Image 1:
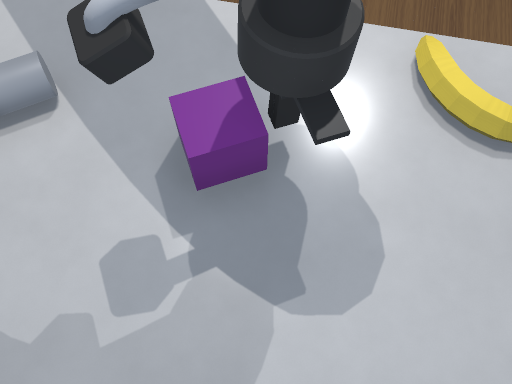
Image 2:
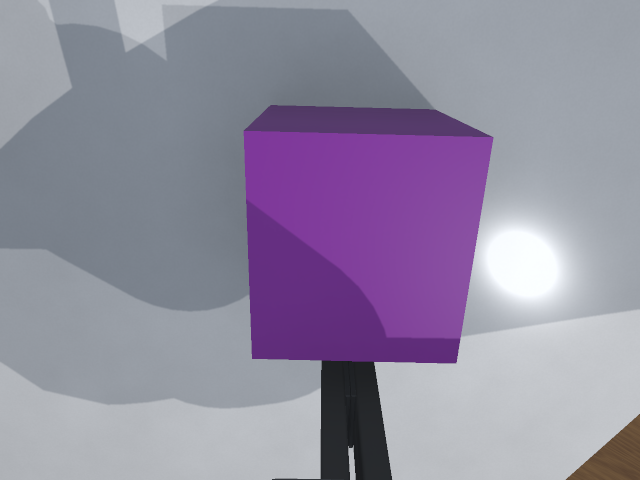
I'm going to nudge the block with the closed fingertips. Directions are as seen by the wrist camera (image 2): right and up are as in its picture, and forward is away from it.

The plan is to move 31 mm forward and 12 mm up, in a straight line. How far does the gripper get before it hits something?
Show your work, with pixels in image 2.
Path of the gripper's tip: (345, 361) to (341, 311)
Height above the table: 26 mm to -7 mm
After 26 mm, a finger hits the table at (338, 342).
Answer: About 26 mm

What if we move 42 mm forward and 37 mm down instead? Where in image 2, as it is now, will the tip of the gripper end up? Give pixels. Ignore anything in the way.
(339, 420)
